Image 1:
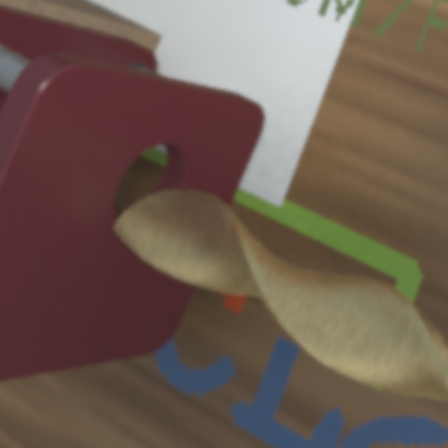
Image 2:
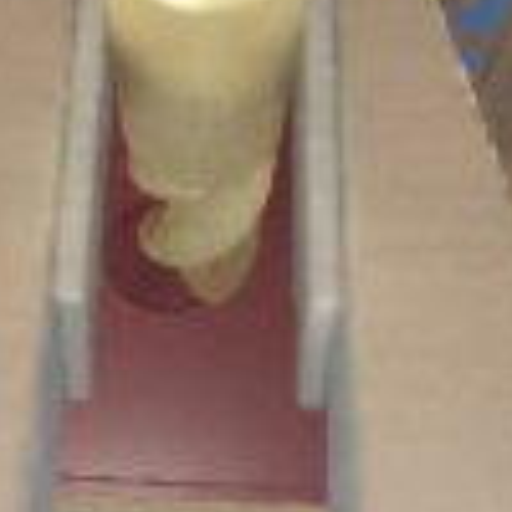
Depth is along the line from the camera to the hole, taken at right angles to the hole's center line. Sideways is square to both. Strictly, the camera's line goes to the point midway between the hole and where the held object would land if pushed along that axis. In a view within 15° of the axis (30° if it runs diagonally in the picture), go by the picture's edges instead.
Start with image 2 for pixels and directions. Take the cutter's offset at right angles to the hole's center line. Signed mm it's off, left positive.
-3.5 mm
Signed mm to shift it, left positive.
3.5 mm
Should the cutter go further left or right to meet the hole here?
left
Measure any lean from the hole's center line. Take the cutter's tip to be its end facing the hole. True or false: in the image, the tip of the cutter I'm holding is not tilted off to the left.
True
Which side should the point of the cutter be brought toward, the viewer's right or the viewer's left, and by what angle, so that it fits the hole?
The viewer's left, 2°
